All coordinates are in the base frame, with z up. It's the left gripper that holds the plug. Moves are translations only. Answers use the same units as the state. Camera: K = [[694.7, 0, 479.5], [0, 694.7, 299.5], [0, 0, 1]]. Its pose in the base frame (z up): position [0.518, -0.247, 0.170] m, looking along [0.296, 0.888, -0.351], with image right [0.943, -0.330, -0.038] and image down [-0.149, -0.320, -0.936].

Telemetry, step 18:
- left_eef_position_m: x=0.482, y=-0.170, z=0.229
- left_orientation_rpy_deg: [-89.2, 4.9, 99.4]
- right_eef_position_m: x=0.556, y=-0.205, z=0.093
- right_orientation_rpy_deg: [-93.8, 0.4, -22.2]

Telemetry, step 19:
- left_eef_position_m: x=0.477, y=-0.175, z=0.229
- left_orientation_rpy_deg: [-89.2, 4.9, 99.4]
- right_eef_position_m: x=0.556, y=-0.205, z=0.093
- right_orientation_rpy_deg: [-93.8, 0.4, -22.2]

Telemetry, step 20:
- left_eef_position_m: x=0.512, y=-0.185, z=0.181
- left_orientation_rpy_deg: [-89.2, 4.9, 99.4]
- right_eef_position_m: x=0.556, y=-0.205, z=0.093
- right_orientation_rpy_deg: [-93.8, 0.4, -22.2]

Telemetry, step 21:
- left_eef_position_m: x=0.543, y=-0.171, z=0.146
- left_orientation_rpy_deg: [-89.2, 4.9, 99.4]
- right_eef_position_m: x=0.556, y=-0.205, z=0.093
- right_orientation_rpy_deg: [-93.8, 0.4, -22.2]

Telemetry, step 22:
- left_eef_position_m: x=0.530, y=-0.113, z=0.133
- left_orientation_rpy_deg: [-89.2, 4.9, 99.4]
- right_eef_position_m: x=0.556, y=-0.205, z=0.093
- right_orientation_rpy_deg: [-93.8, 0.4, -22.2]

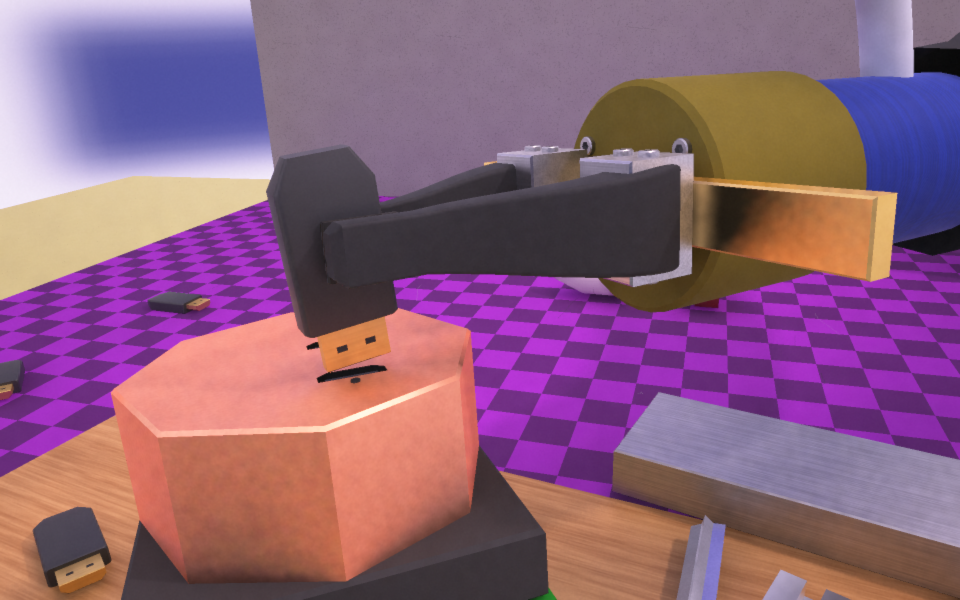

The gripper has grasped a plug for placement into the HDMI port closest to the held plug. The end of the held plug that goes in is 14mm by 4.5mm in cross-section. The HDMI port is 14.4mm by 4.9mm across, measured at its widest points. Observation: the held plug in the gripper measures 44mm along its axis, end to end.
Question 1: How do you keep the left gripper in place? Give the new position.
x=0.530, y=-0.113, z=0.133
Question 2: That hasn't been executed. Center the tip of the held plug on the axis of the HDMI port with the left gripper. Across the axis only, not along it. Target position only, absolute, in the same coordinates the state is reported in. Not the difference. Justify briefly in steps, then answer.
Now at x=0.530, y=-0.113, z=0.133
Move by x=-0.002, y=-0.001, z=0.000
x: 0.530 - 0.002 = 0.528
y: -0.113 - 0.001 = -0.114
z: 0.133 + 0.000 = 0.133
Answer: x=0.528, y=-0.114, z=0.133
